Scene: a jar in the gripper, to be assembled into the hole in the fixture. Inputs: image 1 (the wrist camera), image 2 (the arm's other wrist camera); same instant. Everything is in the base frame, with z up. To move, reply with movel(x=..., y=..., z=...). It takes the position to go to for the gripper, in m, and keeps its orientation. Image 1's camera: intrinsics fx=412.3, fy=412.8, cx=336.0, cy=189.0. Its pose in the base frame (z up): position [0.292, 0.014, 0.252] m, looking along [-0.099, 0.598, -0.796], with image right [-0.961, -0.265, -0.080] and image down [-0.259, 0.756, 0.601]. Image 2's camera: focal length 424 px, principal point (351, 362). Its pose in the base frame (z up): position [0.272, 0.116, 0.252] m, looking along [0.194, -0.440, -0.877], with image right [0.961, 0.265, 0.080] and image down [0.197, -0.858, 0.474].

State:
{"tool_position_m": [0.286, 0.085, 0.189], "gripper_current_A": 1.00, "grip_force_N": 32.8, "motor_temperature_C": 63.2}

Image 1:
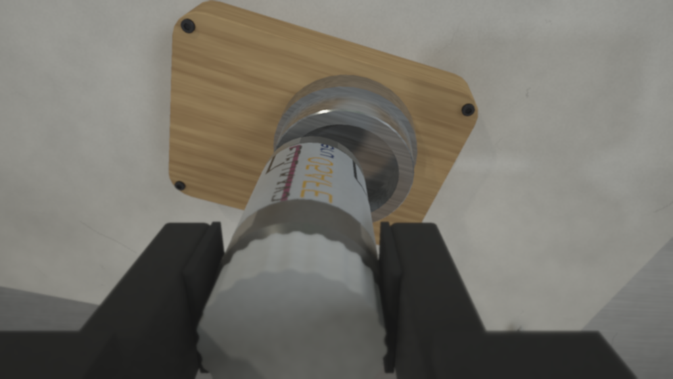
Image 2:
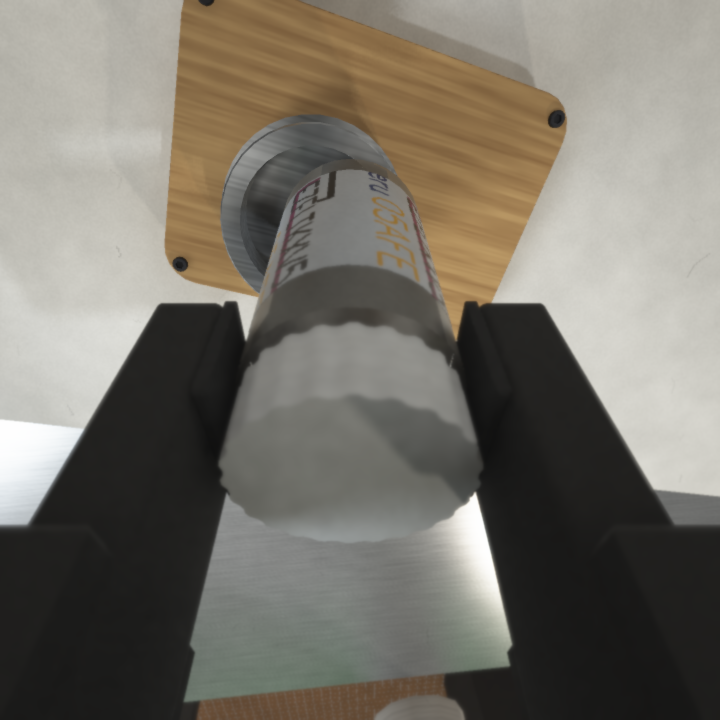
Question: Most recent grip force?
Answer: 32.8 N
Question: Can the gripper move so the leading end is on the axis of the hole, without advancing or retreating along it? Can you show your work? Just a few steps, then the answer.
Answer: Now at [0.286, 0.085, 0.189]
Move by [-0.009, -0.003, 0.000]
x: 0.286 - 0.009 = 0.277
y: 0.085 - 0.003 = 0.082
z: 0.189 + 0.000 = 0.189
So: movel(x=0.277, y=0.082, z=0.189)
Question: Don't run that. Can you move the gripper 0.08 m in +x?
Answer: movel(x=0.366, y=0.085, z=0.189)
